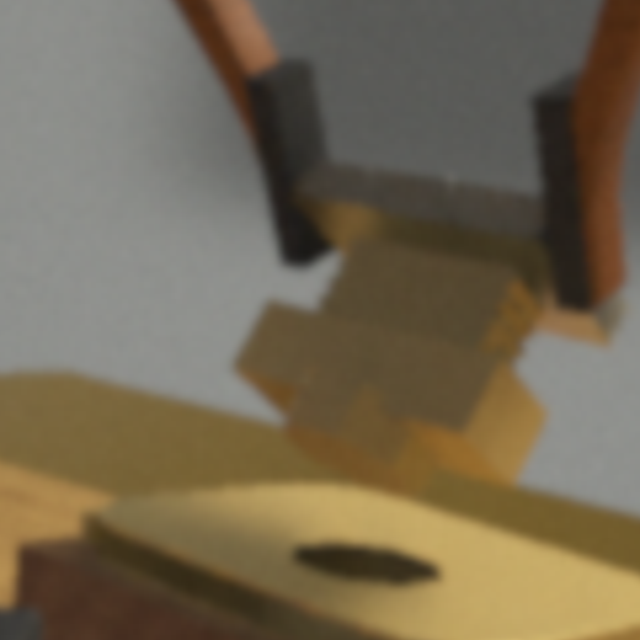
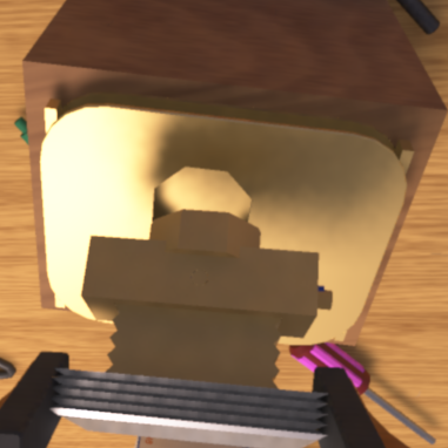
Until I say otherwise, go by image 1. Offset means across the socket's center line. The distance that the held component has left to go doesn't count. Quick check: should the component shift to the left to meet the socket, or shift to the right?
It should shift to the right.
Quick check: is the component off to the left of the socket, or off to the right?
It's off to the left.
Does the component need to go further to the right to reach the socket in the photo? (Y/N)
Y
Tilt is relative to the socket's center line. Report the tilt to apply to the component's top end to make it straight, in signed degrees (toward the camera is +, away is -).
+24.4°
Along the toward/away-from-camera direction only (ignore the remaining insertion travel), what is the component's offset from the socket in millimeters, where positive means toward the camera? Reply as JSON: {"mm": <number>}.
{"mm": 4}
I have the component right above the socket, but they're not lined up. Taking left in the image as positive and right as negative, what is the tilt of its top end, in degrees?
-19.0°
